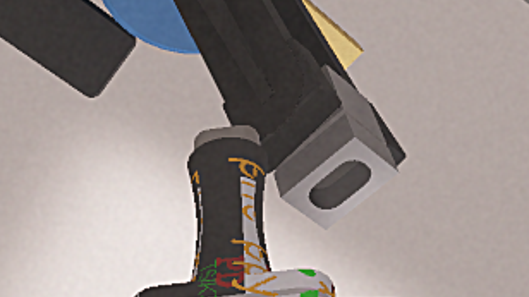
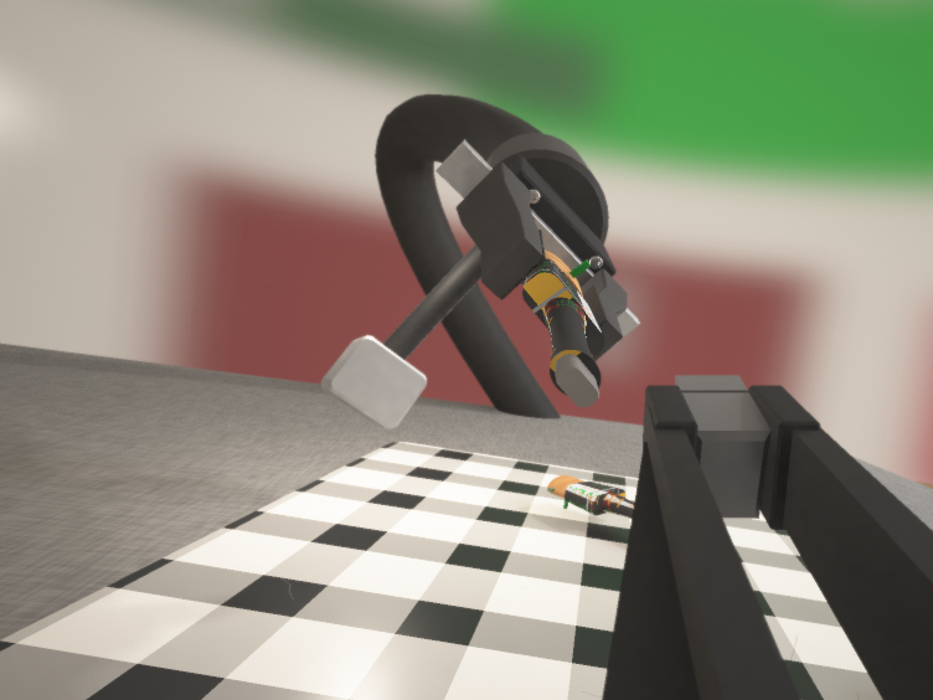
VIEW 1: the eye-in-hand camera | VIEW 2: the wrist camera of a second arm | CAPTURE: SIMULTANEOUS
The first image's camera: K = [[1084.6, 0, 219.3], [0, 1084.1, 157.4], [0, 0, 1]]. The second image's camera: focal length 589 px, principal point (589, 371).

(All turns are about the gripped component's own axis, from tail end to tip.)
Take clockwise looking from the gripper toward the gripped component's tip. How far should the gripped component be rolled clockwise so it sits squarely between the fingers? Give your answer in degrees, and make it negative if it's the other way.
7

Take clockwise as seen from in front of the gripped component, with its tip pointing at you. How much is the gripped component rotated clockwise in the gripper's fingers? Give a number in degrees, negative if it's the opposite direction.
7
